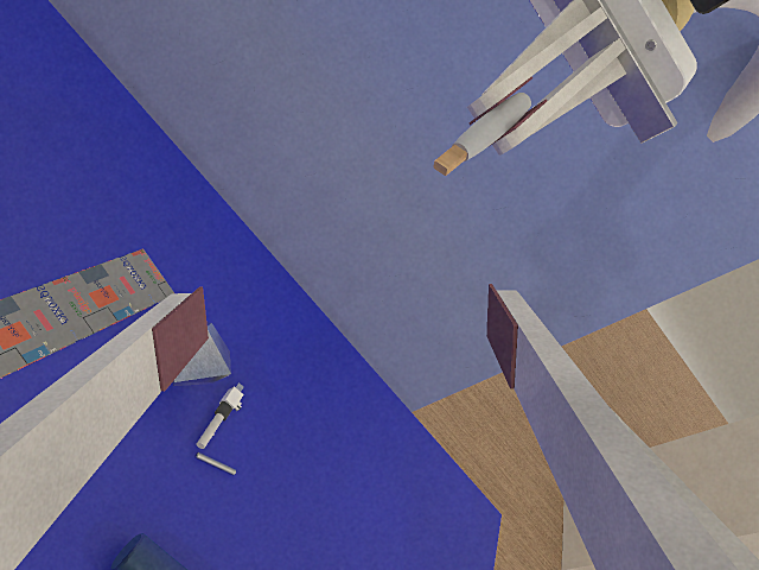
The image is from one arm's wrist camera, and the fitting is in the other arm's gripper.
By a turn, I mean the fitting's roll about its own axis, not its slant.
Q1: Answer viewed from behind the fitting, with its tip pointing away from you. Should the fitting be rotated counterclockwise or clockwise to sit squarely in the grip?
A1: counterclockwise

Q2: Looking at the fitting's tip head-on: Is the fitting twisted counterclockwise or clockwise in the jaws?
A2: counterclockwise

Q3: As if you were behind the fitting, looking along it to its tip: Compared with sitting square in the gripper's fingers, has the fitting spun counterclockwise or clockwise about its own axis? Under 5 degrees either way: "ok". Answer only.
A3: clockwise
